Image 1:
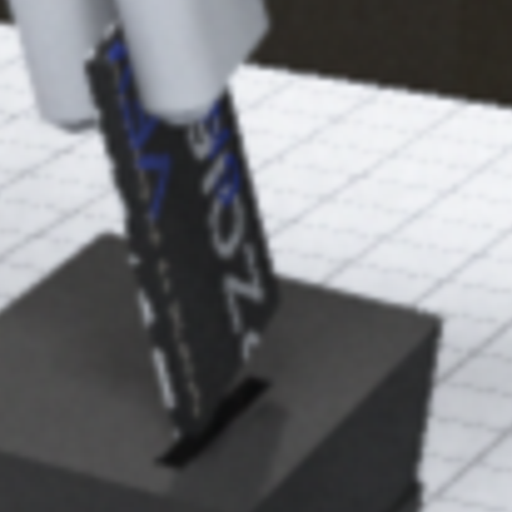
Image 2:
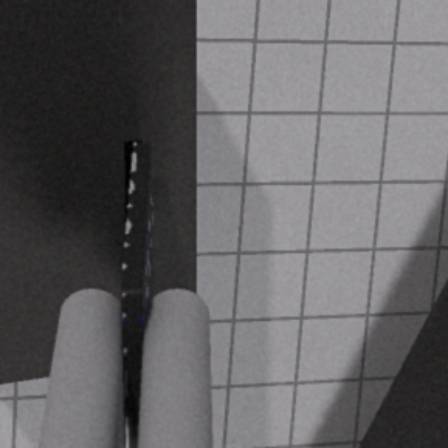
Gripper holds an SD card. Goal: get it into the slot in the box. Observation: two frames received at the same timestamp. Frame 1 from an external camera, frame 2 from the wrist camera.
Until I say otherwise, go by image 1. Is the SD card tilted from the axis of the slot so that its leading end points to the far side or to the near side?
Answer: Far side
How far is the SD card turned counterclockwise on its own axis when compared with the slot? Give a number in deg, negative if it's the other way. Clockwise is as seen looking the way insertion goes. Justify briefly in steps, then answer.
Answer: Across its leading end, its midline runs from (218, 370) to (243, 368)
Matched to the slot, that would run from (218, 369) to (242, 368)
So it's rolled about 2° counterclockwise
Answer: 2
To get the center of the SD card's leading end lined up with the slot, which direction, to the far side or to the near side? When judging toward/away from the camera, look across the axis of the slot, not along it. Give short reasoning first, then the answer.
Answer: Image 1: leading end at (230, 369), slot at (215, 421)
Image 2: leading end at (144, 229), slot at (134, 233)
Let g be the gap along the axis, d the offset away from image 1's camera, and s the offset to the right in image 1
s ≈ 0.6 mm
In image 1 it looks 4.3 mm out along the axis: 0.94 g + 0.35 d = 4.3
In image 2 it looks 0.5 mm out along the axis: 0.44 g - 0.84 d + 0.32 s = 0.5
Solving: g = 3.9 mm, d = 1.7 mm
Answer: Near side
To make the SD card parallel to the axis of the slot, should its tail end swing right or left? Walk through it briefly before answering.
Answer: Leading end at (230, 369)
20 mm back along its center line: (175, 140)
If it were straight, that would be at (266, 132)
The difference has a component of 88.8 px left
At about 12.67 px/mm, that's 88.8 / 12.67 = 7.0 mm
Its tail end leans asin(7.0 / 20) = 20° that way, so its leading end points right
Answer: Right
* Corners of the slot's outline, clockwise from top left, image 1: (152, 463), (247, 375), (275, 382), (181, 471)
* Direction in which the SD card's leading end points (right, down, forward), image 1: [0.24, 0.94, 0.24]
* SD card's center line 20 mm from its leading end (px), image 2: (138, 324)
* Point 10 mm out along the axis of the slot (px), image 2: (158, 261)
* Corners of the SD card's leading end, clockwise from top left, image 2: (133, 142), (151, 142), (153, 312), (137, 312)
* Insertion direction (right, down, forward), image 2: [-0.32, -0.21, 0.92]
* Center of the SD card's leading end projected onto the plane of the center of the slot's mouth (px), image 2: (135, 219)
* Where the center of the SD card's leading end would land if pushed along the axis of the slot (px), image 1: (223, 415)
